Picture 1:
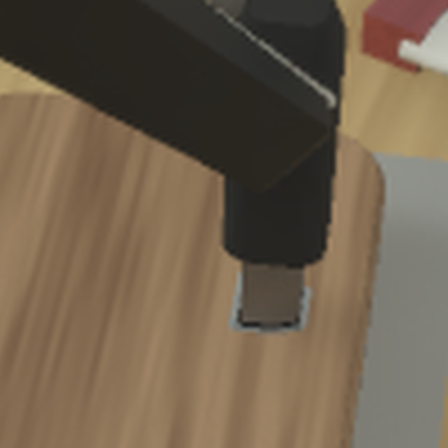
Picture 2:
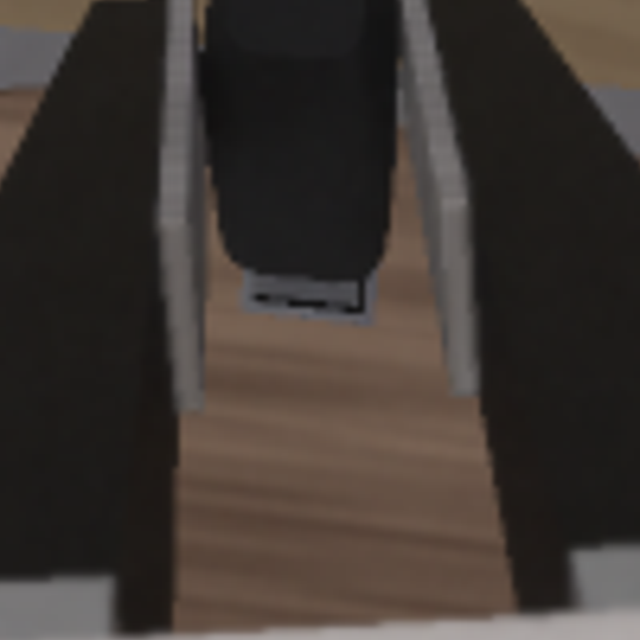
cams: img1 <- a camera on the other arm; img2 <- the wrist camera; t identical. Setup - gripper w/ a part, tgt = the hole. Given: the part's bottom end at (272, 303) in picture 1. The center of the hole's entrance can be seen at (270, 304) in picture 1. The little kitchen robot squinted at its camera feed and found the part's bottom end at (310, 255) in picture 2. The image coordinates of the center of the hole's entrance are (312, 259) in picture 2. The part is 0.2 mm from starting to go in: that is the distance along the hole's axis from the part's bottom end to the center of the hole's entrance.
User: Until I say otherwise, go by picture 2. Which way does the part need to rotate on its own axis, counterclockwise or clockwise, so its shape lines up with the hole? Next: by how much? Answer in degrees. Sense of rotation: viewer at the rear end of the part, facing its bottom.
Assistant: 0 degrees
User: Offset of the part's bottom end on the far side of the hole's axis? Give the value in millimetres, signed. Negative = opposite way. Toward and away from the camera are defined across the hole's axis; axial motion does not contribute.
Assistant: 0.2
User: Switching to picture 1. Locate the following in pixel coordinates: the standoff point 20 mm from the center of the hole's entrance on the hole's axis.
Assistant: (277, 184)
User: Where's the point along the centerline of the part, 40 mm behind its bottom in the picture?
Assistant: (287, 45)
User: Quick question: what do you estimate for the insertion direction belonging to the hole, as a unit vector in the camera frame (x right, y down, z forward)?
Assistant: [-0.01, 0.57, 0.82]
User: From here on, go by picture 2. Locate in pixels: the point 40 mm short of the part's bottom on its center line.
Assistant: (299, 34)
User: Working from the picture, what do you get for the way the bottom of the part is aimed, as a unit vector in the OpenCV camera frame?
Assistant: [0.08, 0.51, 0.86]
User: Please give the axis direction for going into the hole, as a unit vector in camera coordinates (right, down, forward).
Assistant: [0.08, 0.51, 0.86]
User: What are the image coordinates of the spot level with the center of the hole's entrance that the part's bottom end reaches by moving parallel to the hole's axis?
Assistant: (310, 256)
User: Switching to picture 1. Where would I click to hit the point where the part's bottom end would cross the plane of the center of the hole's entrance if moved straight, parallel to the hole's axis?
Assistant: (272, 304)
